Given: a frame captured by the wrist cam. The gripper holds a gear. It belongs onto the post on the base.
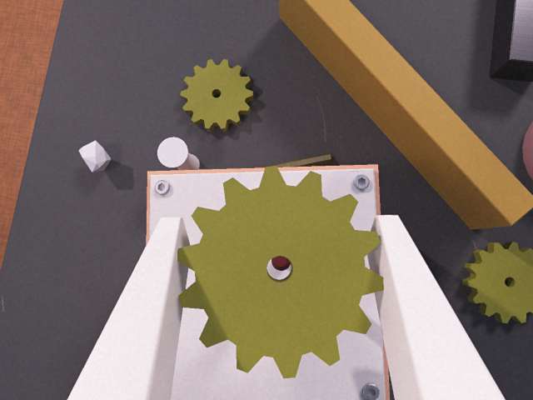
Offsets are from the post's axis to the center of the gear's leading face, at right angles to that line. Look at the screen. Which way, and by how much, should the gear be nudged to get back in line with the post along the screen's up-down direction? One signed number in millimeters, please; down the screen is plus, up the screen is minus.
-1 mm
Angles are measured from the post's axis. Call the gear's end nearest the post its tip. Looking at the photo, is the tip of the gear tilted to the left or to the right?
To the left.
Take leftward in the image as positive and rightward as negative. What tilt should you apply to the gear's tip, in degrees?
-3.4°
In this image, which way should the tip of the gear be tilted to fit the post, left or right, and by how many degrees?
Right, 3.4 degrees
